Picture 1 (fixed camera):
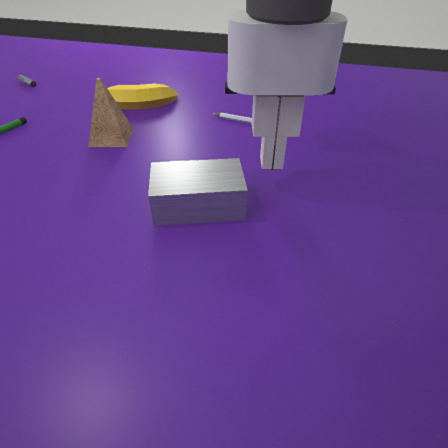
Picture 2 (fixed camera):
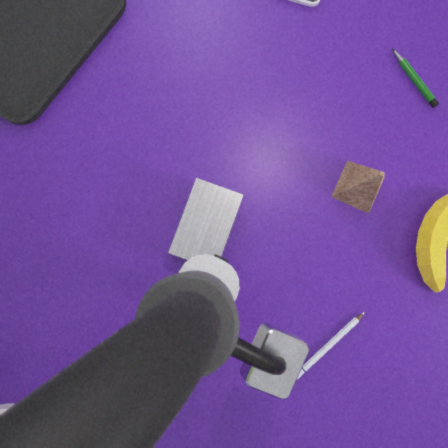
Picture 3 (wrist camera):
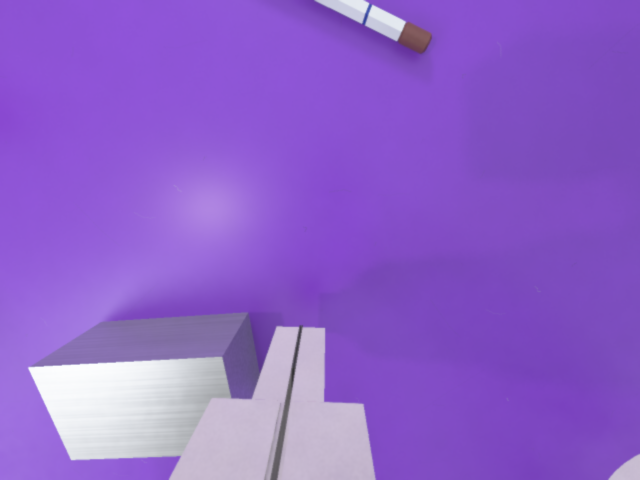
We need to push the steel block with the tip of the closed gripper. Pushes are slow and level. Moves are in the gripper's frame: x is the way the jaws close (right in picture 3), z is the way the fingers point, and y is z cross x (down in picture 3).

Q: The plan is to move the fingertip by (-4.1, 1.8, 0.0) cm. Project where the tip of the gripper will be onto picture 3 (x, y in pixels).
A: (215, 377)

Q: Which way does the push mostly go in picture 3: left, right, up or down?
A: left

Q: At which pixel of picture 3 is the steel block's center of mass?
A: (165, 381)

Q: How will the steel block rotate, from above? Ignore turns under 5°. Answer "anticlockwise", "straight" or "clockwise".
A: straight

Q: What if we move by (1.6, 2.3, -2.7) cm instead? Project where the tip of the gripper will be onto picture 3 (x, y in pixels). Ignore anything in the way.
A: (337, 454)

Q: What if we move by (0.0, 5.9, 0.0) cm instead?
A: (301, 445)
